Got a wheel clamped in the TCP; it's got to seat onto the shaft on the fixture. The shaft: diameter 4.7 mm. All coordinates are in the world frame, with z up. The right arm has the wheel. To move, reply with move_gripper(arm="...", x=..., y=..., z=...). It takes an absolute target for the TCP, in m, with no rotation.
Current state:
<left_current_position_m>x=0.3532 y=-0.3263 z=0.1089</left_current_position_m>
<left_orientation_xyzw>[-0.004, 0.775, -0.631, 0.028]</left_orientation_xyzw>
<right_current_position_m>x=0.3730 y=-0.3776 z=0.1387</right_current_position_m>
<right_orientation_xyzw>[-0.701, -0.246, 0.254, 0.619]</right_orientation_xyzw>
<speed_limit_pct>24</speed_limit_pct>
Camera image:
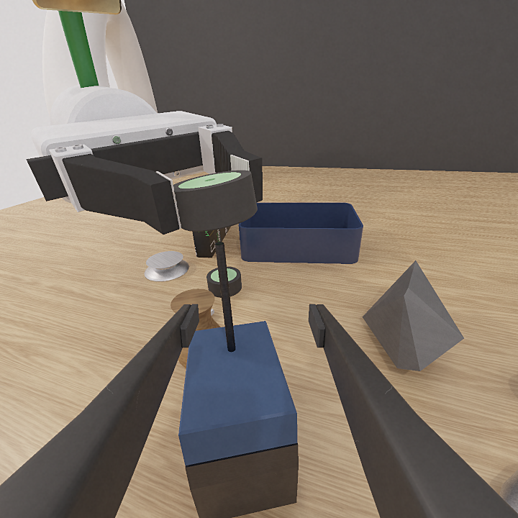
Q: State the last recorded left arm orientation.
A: [-0.004, 0.775, -0.631, 0.028]
